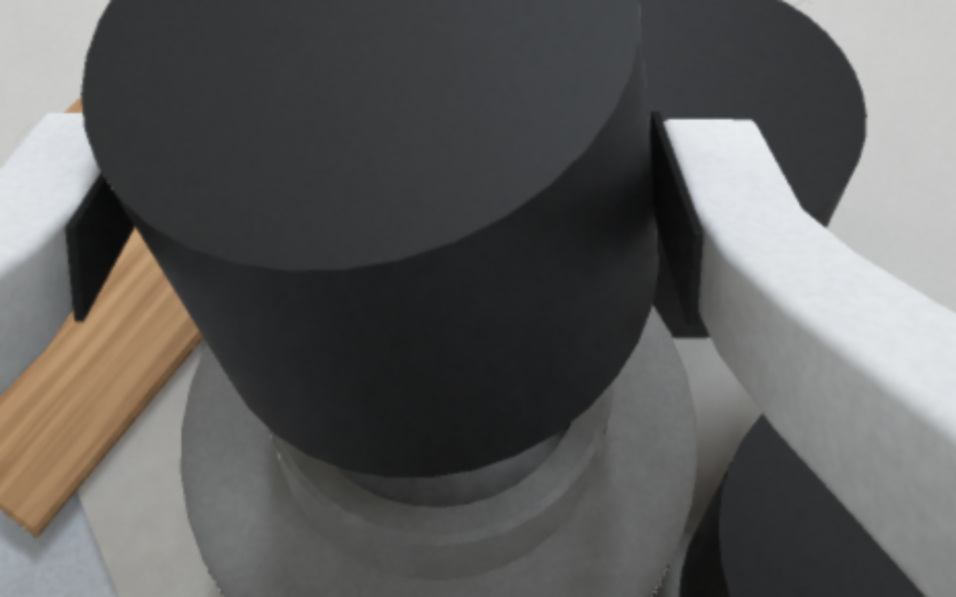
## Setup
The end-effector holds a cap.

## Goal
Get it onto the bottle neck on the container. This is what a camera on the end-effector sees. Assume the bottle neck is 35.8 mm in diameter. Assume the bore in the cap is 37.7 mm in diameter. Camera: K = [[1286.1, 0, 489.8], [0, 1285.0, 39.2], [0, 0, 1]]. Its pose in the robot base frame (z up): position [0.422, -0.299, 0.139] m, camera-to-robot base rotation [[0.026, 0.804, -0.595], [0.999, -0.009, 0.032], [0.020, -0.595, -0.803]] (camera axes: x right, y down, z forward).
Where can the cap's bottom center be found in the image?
[432, 260]

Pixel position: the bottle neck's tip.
[438, 359]

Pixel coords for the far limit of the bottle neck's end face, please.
[433, 209]

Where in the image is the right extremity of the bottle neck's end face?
[607, 351]

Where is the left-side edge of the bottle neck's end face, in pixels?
[267, 366]

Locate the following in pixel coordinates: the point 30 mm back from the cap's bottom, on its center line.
[363, 44]

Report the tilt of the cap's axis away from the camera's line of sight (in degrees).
33.5°

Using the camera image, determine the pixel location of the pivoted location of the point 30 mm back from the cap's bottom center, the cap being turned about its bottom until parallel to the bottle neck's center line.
[425, 70]

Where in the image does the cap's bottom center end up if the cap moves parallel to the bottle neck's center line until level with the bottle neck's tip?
[434, 338]

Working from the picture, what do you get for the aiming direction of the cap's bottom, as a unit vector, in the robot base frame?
[0.09, 0.15, -0.98]

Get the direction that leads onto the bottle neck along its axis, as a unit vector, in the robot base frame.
[0.00, 0.00, -1.00]

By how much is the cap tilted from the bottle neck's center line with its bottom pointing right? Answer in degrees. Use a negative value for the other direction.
8.7

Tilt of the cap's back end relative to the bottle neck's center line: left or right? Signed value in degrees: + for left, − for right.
8.7

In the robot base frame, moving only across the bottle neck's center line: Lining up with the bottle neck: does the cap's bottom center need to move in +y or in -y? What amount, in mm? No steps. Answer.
+y, 0.4 mm

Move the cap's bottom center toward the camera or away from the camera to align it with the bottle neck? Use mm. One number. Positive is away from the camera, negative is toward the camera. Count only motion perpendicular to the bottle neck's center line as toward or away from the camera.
-2.2

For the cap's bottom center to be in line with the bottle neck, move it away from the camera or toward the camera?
toward

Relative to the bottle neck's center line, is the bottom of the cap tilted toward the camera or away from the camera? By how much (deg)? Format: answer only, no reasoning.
toward, 5.7°

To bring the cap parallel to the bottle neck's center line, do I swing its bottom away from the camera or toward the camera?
away
